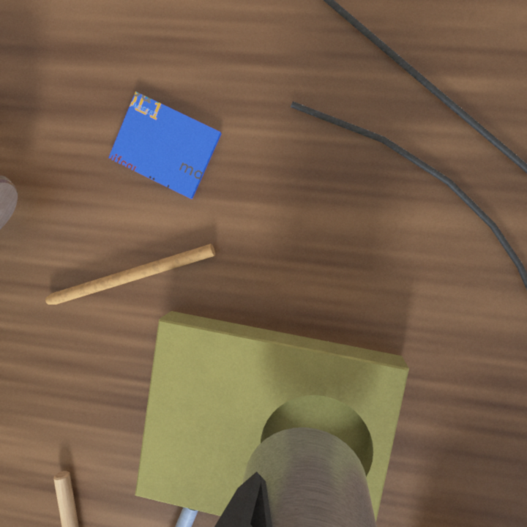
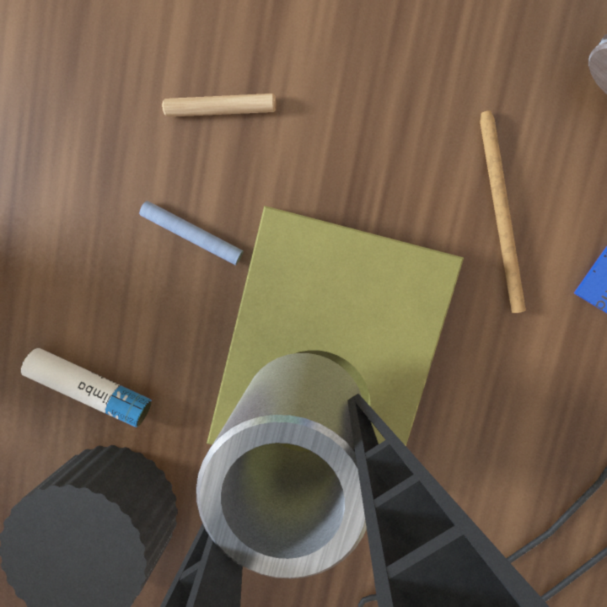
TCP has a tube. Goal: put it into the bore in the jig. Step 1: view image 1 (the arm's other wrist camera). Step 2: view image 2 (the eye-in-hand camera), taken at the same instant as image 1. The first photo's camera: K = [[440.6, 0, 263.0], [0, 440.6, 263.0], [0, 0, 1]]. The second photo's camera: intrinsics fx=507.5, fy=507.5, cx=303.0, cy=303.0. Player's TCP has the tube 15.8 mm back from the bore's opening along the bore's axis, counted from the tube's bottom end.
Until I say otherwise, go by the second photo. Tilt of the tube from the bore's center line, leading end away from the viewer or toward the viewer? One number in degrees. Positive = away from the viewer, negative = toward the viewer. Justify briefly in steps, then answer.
Leading end at [303, 411]
30 mm back along its center line: [292, 458]
If it were straight, that would be at [293, 456]
The difference has a component of 2.6 px away from the viewer
At about 4.04 px/mm, that's 2.6 / 4.04 = 0.6 mm
Its tail end leans asin(0.6 / 30) = 1° that way, so its leading end points toward the viewer
So: -1

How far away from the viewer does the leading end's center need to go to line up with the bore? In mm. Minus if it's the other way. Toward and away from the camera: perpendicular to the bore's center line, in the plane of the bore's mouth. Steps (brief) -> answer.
The second photo: leading end at [303, 411], bore at [314, 404]
The first photo: leading end at [304, 485], bore at [315, 449]
Let g be the gap along the axis, d the offset away from the second photo's camera, and s the offset to the right in the second photo
s ≈ -2.9 mm
In the second photo it looks 2.6 mm out along the axis: 0.33 g + 0.94 d + 0.02 s = 2.6
In the first photo it looks 9.9 mm out along the axis: 0.48 g + 0.09 d - 0.87 s = 9.9
Solving: g = 15.9 mm, d = -2.7 mm
So: 2.7

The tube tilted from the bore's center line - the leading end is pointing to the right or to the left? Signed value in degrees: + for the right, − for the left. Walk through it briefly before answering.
Leading end at [303, 411]
30 mm back along its center line: [292, 458]
If it were straight, that would be at [293, 456]
The difference has a component of 0.4 px to the left
At about 4.29 px/mm, that's 0.4 / 4.29 = 0.1 mm
Its tail end leans asin(0.1 / 30) = 0° that way
So: 0

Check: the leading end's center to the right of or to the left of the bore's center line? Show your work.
Leading end at [303, 411], bore at [314, 404]
Gap along the axis ≈ 15.8 mm
Pushed straight in, it lands at [307, 394]
Its miss has a component of 8.9 px to the left
Scale that way ≈ 3.1 px/mm
Offset = 8.9 / 3.1 = 2.9 mm
So: left

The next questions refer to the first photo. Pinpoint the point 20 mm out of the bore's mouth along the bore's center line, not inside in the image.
[315, 487]

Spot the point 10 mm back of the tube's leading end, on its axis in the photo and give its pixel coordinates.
[304, 509]

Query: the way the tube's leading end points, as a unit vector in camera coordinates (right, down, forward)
[0.10, -0.11, 0.99]

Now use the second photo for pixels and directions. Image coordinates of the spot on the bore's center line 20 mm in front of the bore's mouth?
[310, 428]

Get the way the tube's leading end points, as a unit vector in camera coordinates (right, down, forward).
[0.09, -0.16, 0.98]

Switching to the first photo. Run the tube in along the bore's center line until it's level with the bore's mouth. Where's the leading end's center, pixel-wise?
[306, 456]
